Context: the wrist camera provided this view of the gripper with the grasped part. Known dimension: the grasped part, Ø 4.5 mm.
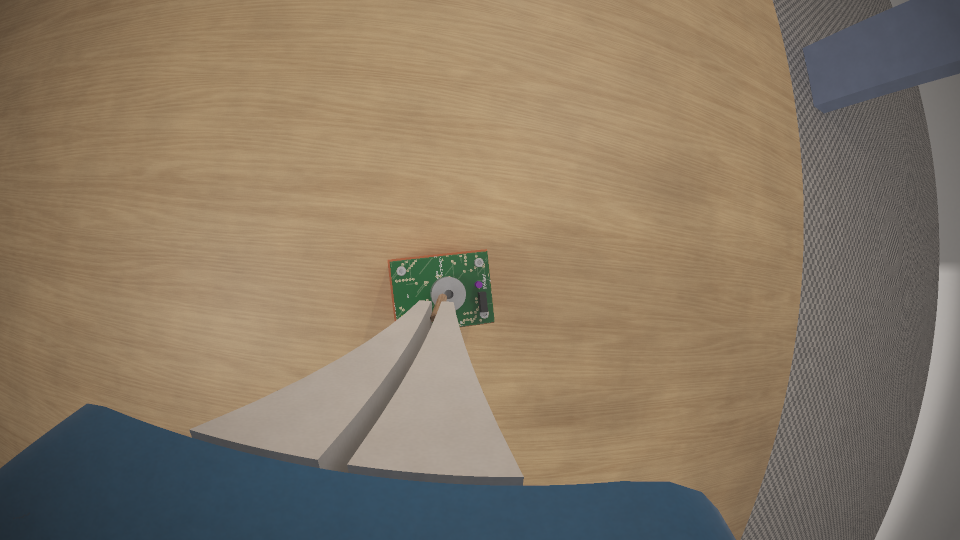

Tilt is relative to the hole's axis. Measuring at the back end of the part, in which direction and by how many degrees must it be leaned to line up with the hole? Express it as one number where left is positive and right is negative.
-12.6°

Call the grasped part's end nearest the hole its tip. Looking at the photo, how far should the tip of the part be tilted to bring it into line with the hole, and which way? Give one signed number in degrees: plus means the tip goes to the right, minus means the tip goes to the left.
-12.6°
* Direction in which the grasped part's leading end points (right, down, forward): [0.03, -0.23, 0.97]
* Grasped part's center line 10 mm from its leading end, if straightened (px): x=445, y=299

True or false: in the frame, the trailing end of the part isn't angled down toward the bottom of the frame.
False

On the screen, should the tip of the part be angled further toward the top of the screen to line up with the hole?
No

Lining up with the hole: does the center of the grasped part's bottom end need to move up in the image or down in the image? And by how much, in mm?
1 mm up
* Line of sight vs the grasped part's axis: 18.7°
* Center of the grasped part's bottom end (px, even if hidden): x=442, y=297
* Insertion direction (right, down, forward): [-0.20, -0.01, 0.98]
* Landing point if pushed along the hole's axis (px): x=442, y=297

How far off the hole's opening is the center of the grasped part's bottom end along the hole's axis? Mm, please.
Hard to tell from nearly end-on: probably 0 to 11 mm. A side view would settle it.

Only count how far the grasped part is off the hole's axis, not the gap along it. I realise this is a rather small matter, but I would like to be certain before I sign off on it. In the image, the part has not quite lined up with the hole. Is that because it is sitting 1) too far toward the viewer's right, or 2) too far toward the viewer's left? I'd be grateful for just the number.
2

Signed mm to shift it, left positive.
-3 mm
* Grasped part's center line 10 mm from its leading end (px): x=440, y=304
